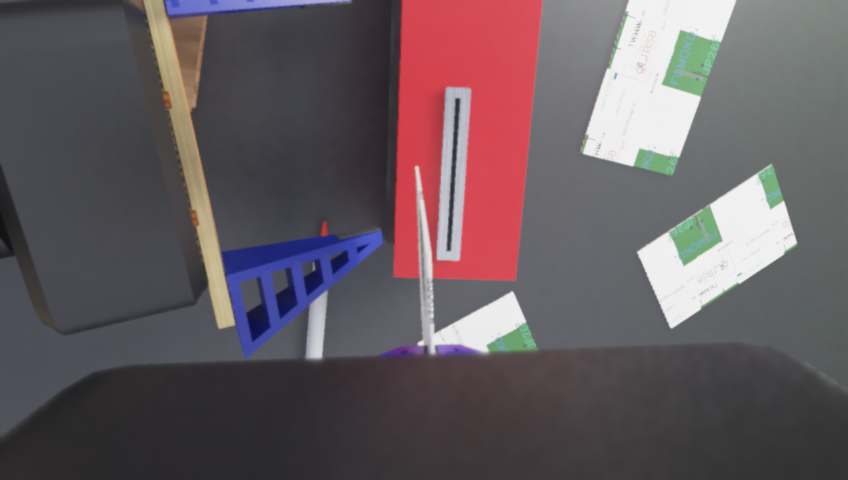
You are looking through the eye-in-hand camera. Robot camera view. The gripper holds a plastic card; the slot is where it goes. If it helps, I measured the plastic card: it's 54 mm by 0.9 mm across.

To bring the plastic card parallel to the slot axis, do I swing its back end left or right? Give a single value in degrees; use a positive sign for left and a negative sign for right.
0

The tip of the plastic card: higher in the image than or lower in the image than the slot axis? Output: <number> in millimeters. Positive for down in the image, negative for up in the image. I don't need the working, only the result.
19.4

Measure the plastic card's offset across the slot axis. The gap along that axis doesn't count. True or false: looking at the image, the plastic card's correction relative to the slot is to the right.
True

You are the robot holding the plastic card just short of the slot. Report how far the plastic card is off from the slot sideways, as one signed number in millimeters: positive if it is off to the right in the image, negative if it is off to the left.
-12.4 mm

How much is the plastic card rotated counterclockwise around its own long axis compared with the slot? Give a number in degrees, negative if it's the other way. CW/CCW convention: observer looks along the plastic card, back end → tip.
5

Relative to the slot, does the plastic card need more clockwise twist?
Yes.

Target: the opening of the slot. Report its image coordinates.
[453, 177]

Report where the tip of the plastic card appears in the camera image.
[419, 246]

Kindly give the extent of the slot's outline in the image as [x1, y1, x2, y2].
[446, 99, 460, 250]

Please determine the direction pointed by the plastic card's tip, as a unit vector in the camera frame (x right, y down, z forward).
[-0.03, -0.30, 0.95]

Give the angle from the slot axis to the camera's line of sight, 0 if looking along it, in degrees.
13°

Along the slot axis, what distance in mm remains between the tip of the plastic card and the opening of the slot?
Unclear from nearly end-on: about 14 to 37 mm. A look from the side would help.

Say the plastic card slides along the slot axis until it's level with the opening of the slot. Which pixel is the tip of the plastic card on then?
[418, 230]

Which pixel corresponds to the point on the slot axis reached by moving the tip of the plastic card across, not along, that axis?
[457, 189]
